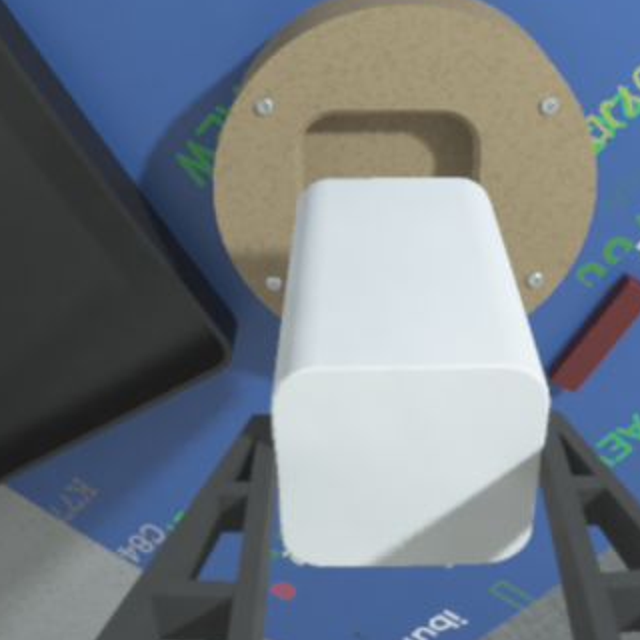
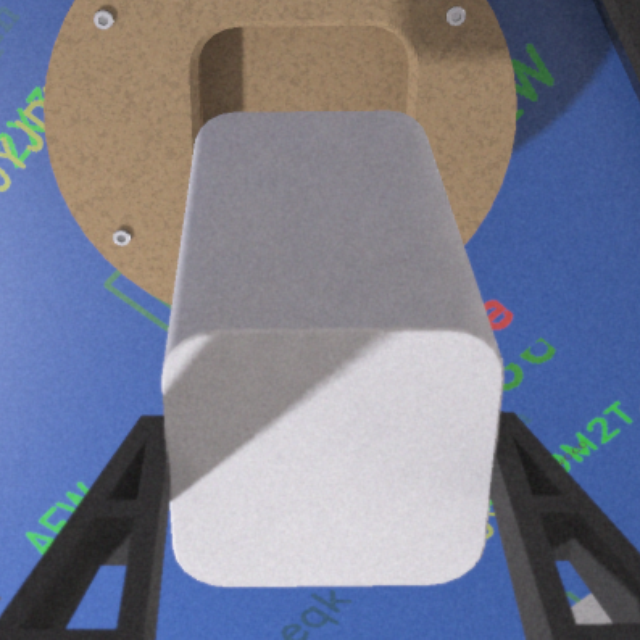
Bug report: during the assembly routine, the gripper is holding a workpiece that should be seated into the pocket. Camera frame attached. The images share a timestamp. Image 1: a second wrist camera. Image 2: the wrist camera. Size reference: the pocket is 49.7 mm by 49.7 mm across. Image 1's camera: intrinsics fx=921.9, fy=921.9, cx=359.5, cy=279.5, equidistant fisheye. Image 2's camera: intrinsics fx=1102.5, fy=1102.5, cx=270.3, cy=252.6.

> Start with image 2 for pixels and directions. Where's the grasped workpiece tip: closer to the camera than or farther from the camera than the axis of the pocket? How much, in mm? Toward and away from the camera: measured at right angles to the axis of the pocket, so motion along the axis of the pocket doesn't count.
Farther, 1.2 mm
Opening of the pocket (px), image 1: (387, 197)
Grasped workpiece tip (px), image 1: (393, 264)
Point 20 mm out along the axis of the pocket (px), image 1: (390, 226)
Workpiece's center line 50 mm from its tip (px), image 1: (402, 381)
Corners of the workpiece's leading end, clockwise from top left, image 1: (295, 178), (491, 177), (481, 342), (302, 344)
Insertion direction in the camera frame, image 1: [-0.01, -0.48, 0.88]
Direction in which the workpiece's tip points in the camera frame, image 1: [0.00, -0.48, 0.88]
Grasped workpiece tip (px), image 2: (310, 217)
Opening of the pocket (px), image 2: (303, 129)
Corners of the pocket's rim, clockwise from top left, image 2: (195, 29), (412, 27), (401, 220), (204, 222)
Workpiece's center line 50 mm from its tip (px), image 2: (321, 353)
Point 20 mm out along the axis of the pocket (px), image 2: (306, 163)
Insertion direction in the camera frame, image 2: [-0.01, -0.48, 0.88]
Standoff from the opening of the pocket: 44.4 mm
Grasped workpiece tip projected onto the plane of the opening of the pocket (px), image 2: (303, 133)
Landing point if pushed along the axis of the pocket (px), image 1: (387, 193)
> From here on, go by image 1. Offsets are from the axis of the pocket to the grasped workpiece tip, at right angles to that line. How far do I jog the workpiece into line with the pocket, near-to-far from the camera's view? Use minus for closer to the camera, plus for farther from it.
+1.2 mm
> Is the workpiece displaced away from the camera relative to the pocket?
No
